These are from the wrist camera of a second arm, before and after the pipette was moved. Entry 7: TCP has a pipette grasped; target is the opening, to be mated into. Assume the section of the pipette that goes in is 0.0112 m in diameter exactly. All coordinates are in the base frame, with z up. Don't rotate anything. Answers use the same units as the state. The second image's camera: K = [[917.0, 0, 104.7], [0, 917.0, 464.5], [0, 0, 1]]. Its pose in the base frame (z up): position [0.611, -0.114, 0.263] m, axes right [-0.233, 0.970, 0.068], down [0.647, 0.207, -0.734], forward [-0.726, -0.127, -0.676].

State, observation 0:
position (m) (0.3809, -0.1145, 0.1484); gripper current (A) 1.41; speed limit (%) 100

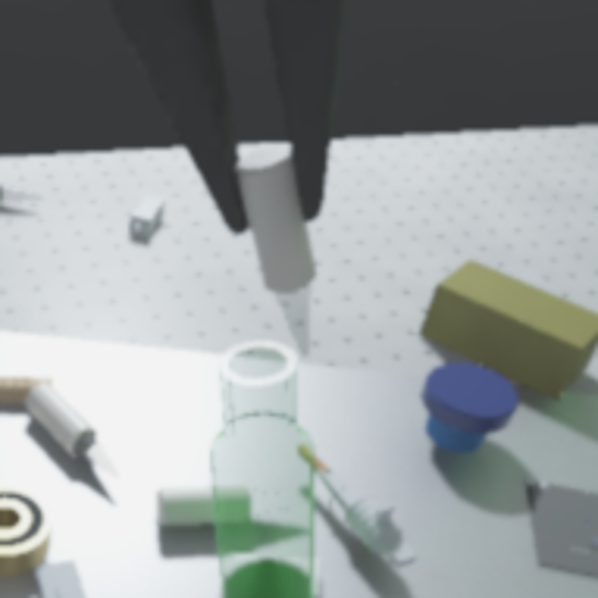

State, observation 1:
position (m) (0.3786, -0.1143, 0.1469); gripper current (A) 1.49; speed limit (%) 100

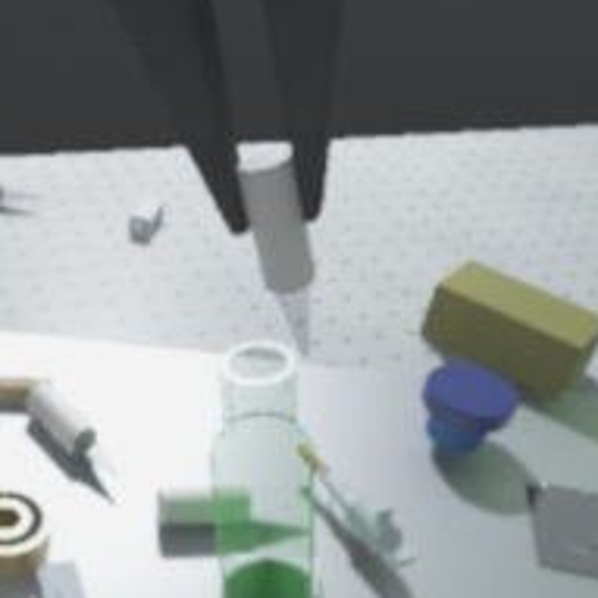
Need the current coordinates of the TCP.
(0.3786, -0.1143, 0.1469)
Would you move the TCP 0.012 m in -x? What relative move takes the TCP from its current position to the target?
(-0.0120, 0.0000, 0.0000)
